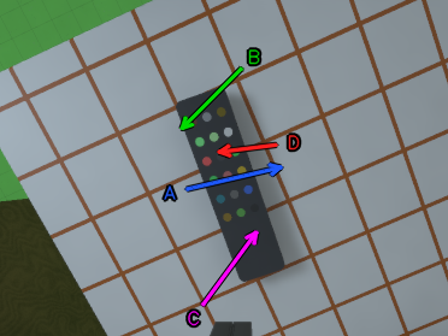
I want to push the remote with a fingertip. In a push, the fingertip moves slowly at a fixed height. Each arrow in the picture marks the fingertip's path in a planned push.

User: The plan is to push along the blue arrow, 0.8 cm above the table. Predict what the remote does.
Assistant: It slides, and turns clockwise by about 45° (seen from above).
